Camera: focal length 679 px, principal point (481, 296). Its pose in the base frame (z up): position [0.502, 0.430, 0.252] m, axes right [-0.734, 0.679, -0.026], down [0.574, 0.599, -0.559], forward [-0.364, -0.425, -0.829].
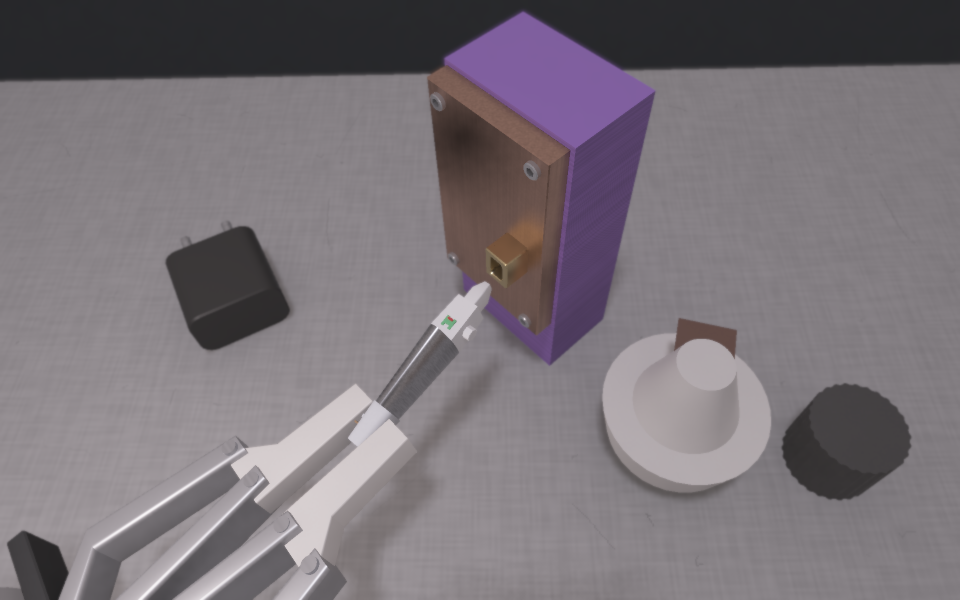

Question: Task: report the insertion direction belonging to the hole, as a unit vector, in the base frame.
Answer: [-1.00, 0.00, 0.00]

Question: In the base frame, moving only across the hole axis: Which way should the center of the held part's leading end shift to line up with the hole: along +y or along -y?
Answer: -y

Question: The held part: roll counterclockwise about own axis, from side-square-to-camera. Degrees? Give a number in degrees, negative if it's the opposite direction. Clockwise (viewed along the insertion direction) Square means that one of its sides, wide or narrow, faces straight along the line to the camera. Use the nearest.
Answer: 25

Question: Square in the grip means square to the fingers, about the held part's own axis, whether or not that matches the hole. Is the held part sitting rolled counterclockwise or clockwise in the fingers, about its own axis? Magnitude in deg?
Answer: 11° clockwise

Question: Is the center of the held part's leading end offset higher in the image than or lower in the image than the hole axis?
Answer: Lower

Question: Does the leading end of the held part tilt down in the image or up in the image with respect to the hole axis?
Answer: Up

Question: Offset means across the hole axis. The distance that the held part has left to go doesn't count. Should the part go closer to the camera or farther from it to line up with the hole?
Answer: Farther

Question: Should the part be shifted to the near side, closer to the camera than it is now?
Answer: No

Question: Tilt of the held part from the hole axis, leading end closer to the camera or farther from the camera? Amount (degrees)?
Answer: 8° closer

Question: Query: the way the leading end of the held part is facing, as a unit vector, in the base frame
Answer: [-0.97, -0.13, 0.23]

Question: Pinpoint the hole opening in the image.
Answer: (495, 269)

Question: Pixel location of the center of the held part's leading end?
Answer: (488, 285)

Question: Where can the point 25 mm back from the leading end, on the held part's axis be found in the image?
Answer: (438, 346)

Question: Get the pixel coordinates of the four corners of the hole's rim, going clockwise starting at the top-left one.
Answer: (489, 256), (501, 266), (501, 281), (490, 272)

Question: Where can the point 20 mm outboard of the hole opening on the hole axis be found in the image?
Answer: (449, 304)

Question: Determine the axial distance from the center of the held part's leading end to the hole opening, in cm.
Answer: 0.75

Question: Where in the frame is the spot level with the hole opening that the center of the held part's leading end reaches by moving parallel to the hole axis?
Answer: (505, 271)

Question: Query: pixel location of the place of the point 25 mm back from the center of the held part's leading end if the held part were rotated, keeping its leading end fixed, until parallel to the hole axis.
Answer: (428, 332)
